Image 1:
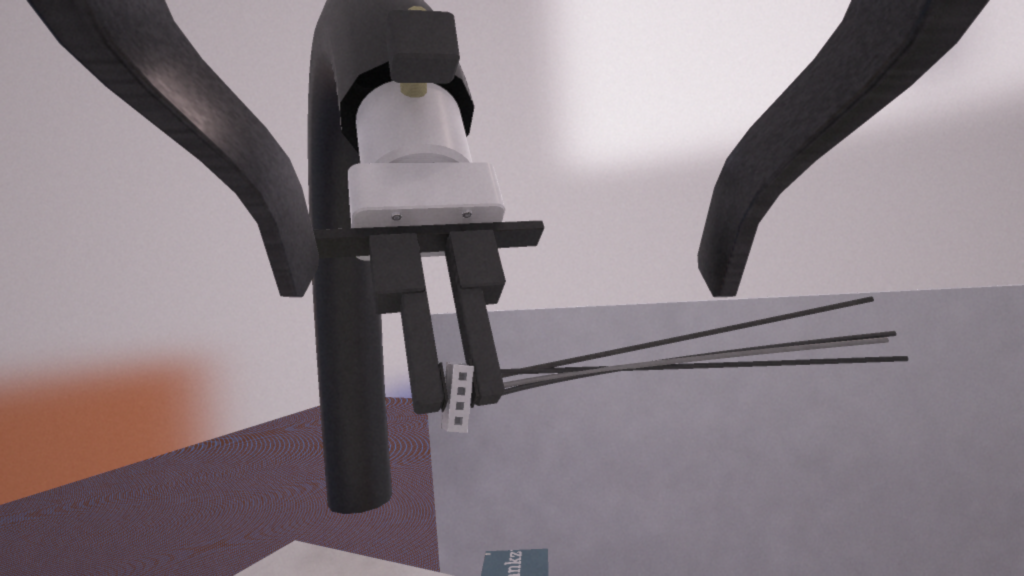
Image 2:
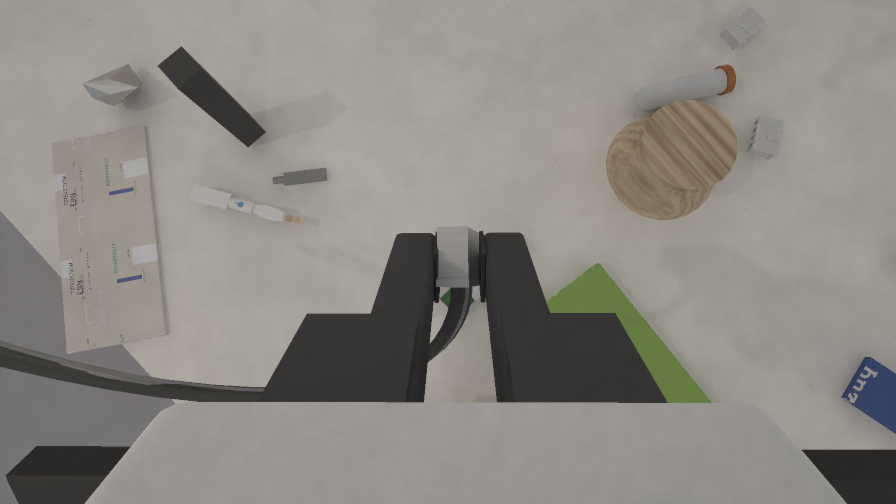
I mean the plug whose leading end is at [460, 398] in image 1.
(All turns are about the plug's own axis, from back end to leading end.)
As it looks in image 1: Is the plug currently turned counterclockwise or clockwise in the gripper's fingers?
clockwise
